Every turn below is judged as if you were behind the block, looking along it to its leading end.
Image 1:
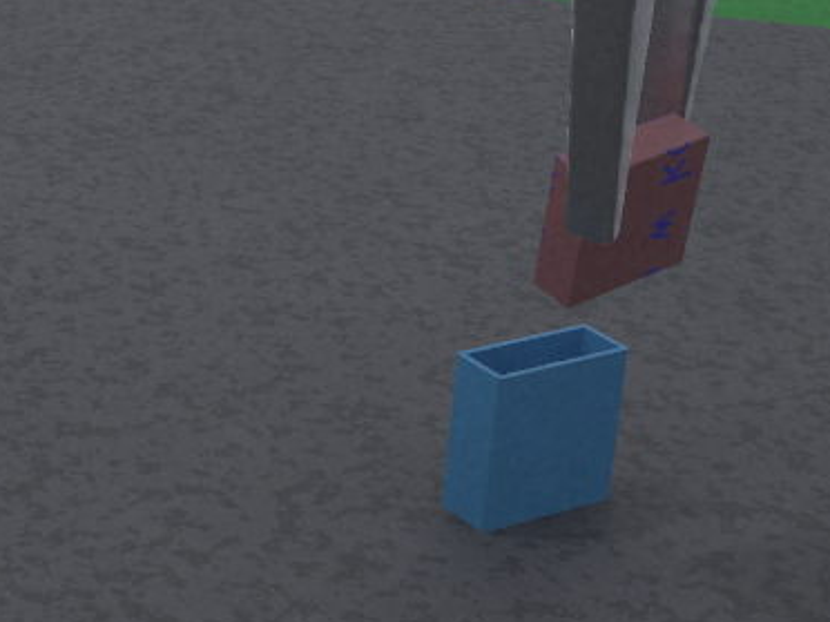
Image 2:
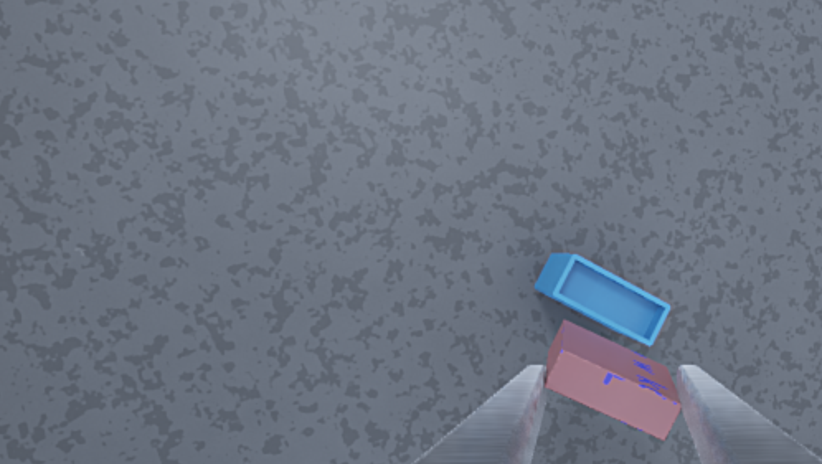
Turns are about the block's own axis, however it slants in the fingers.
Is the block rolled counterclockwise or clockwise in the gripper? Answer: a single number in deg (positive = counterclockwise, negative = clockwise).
-26
